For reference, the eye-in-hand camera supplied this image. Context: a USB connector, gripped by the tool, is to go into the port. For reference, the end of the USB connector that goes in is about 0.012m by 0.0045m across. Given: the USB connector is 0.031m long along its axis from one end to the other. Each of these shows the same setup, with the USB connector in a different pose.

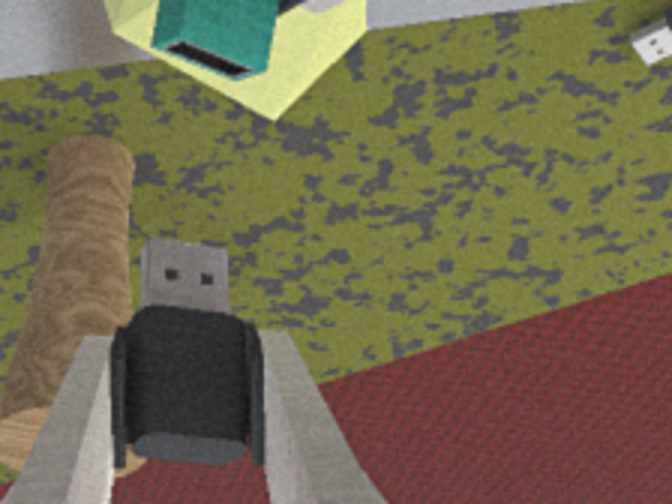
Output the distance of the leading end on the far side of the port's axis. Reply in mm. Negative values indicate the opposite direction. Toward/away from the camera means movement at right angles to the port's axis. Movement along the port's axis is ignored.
-0.5
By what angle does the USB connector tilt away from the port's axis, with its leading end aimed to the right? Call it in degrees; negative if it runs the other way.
-10
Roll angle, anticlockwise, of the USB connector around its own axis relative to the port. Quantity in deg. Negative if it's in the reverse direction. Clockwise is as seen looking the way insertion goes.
17
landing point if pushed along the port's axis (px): (219, 60)
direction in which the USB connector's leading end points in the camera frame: [-0.02, -0.89, 0.46]
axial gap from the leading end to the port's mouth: 29.4 mm

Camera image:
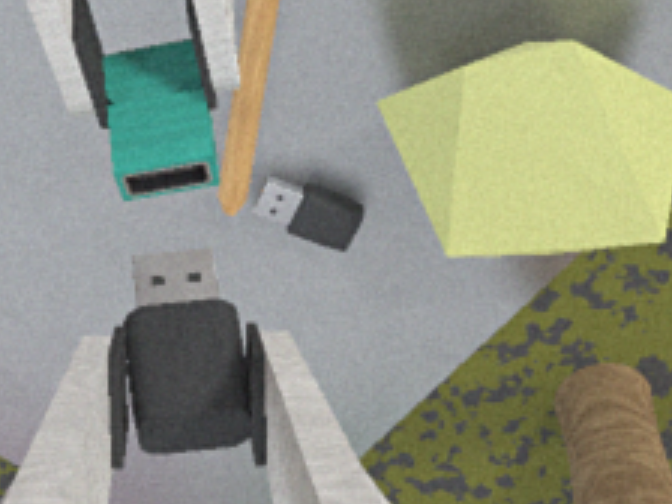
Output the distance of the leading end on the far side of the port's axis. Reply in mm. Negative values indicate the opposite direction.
-4.1
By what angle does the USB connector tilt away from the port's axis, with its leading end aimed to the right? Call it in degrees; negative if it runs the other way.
-1
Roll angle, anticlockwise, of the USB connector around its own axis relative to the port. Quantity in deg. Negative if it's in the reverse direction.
-9
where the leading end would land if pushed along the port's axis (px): (162, 164)
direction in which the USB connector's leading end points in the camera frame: [-0.10, -0.76, 0.64]
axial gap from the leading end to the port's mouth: 17.2 mm

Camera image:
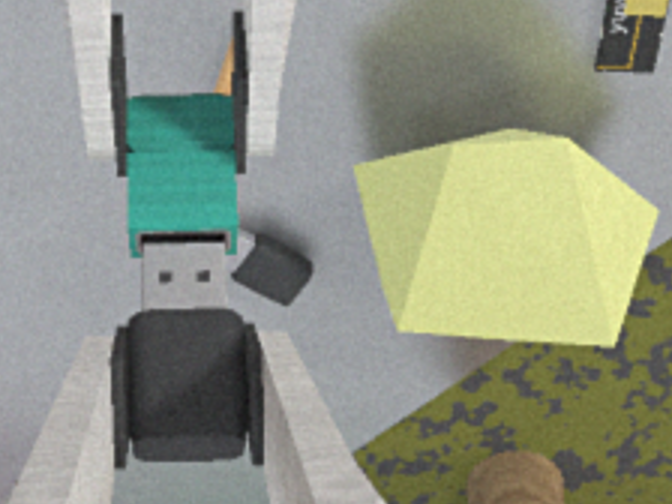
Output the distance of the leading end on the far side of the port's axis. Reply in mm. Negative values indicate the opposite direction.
0.0
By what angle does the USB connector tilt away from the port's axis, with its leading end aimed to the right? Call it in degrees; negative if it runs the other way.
0
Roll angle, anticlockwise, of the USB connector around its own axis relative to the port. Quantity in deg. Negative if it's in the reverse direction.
0
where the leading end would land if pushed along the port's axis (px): (183, 241)
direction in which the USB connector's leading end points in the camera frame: [-0.02, -0.89, 0.46]
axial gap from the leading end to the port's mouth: 1.4 mm

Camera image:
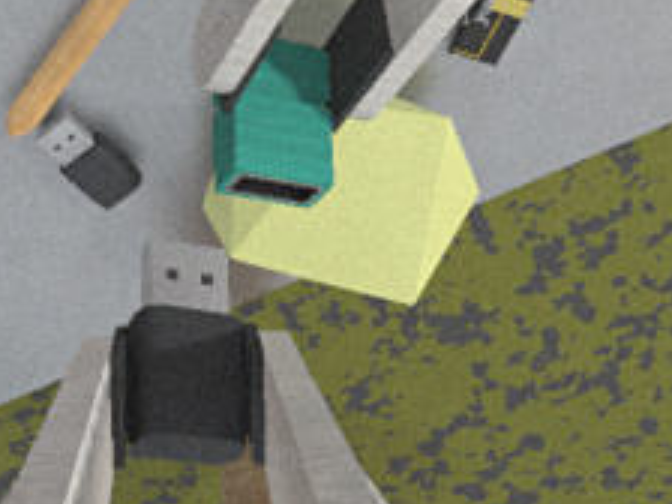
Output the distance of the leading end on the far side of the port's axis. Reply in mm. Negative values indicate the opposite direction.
-0.9
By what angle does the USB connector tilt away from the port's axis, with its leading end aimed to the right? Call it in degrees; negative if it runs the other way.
-1
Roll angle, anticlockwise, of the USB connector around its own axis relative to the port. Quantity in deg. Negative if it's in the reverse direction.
1
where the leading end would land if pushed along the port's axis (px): (183, 188)
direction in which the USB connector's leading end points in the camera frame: [-0.02, -0.89, 0.46]
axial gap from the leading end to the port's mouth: 10.0 mm

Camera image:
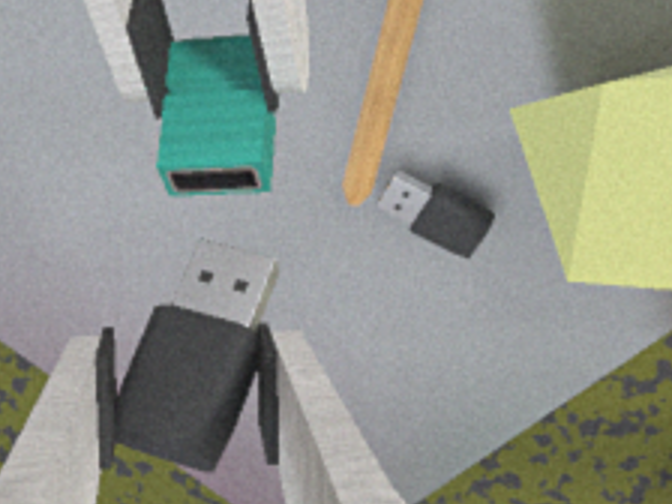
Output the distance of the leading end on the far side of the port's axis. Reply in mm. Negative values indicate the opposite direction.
-2.0
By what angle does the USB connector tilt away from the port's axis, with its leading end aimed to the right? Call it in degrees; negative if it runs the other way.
16
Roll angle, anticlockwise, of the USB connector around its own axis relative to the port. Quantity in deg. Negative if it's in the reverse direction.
-2
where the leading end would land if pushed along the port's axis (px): (246, 175)
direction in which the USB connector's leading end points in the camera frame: [0.36, -0.87, 0.34]
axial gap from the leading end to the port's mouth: 13.3 mm

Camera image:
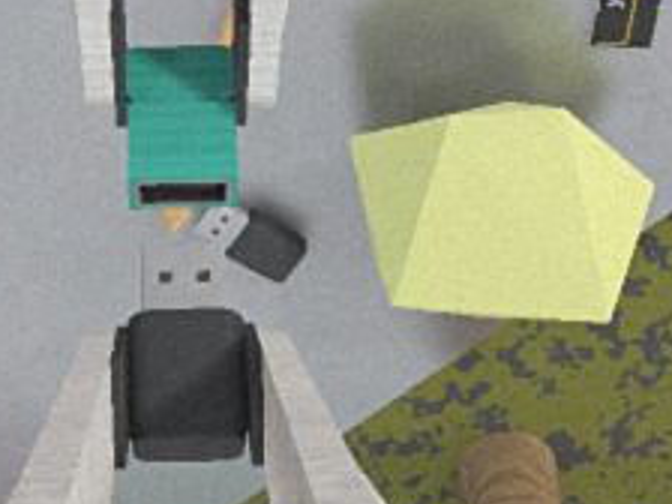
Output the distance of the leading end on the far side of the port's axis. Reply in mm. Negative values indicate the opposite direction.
5.1
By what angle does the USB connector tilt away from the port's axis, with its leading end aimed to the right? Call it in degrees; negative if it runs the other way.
0
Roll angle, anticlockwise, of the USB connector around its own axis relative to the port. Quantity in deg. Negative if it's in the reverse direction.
1
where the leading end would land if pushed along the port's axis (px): (182, 211)
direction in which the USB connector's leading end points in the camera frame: [-0.02, -0.89, 0.46]
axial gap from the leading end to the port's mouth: 6.6 mm
